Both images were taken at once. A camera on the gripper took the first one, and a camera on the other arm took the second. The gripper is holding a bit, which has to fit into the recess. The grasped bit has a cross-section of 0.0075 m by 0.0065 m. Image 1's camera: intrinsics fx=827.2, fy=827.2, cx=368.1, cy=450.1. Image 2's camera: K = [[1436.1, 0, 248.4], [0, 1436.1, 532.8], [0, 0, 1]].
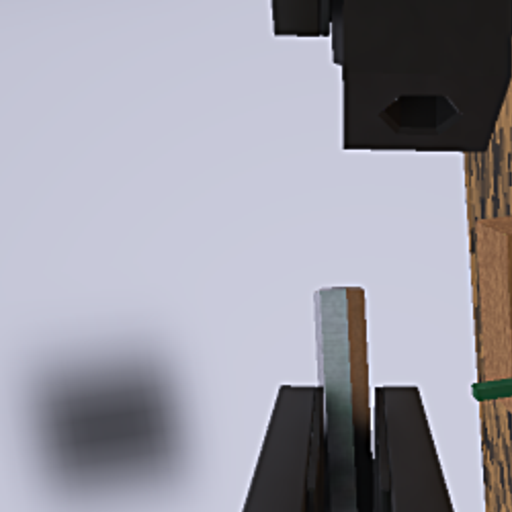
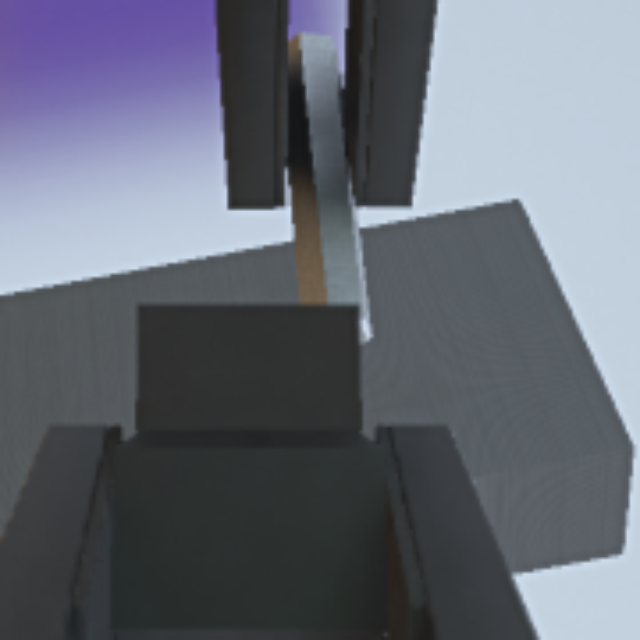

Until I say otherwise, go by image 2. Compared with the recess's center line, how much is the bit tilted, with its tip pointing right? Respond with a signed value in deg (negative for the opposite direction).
4
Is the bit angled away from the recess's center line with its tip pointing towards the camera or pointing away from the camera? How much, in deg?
towards, 13°
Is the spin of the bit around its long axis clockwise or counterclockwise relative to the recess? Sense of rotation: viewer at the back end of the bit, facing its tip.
counterclockwise
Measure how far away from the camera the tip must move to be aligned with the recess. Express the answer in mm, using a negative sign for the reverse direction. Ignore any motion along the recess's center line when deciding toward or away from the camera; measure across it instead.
-28.1
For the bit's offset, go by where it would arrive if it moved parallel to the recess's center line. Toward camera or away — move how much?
28.1 mm toward the camera.
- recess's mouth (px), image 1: [420, 115]
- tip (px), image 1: [338, 288]
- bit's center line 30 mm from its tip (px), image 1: [349, 498]
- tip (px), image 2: [337, 337]
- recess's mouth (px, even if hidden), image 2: [248, 339]
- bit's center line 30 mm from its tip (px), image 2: [313, 111]
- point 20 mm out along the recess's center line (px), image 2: [248, 118]
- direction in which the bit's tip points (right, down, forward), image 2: [0.06, 0.90, -0.43]
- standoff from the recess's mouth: 10.6 mm
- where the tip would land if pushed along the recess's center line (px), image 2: [339, 436]
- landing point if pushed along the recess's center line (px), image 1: [339, 217]
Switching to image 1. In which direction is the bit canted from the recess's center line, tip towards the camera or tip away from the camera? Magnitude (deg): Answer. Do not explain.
towards, 13°
